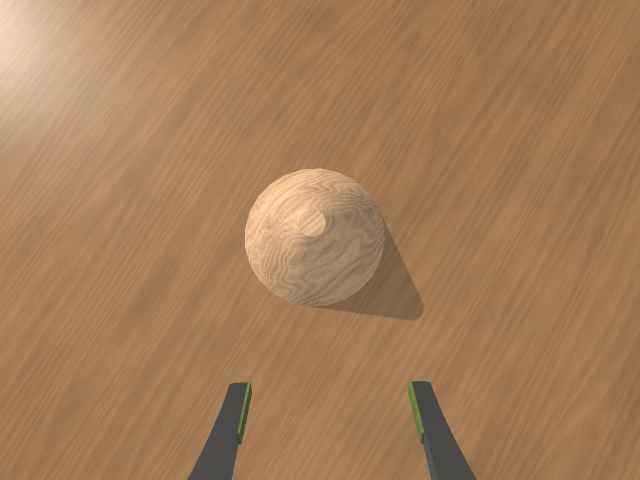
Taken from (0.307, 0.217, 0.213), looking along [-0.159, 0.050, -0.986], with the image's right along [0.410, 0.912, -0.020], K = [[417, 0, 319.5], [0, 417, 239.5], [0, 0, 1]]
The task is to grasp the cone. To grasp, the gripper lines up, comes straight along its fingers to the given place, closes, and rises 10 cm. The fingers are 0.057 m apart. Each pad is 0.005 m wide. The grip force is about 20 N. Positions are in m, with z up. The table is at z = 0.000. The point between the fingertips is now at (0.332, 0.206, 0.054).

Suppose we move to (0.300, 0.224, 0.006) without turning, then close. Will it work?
No

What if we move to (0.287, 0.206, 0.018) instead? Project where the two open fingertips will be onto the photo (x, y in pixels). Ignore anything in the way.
(229, 282) and (350, 280)

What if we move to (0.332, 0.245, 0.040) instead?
(347, 339) and (488, 337)

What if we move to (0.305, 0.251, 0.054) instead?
(333, 270) and (483, 268)

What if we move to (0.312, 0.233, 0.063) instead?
(295, 306) and (456, 305)

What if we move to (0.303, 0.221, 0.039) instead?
(264, 297) and (402, 295)

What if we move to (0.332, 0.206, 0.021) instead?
(265, 373) and (393, 372)

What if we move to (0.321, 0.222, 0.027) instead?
(287, 335) and (418, 334)
